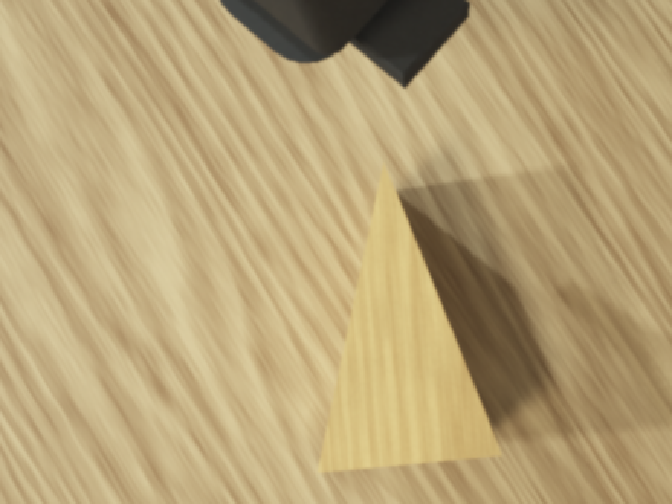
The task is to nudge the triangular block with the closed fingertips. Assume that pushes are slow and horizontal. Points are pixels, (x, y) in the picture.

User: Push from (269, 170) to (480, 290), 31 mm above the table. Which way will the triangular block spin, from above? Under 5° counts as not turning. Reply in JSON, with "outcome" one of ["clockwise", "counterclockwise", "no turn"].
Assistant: {"outcome": "clockwise"}

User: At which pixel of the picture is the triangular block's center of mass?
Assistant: (405, 357)

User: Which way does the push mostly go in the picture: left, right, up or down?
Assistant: right
